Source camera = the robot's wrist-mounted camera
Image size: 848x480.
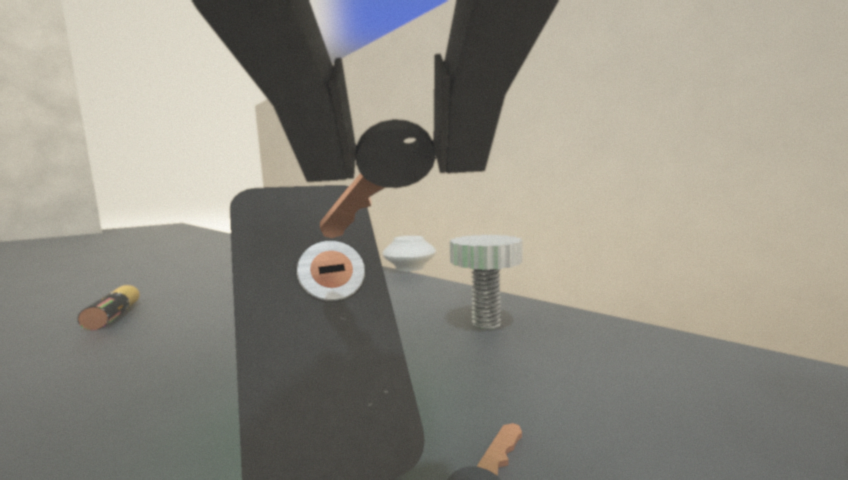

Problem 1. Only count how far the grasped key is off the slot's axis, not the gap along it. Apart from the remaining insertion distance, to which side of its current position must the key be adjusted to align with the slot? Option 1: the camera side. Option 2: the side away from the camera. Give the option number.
1
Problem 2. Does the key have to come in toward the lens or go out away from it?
in
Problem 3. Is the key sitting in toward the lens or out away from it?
out
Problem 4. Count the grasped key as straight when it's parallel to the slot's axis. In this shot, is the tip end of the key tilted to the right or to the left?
It's tilted to the left.
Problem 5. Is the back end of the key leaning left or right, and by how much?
Right, 21°
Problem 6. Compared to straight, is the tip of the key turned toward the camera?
Yes
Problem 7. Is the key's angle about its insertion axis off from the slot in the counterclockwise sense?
No.
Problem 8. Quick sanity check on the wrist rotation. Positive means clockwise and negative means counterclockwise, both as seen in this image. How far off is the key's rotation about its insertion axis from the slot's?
11°
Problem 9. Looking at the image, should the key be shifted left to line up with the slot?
No
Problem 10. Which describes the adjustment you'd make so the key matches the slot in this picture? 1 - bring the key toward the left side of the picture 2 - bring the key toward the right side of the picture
2
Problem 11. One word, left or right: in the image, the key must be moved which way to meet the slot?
right
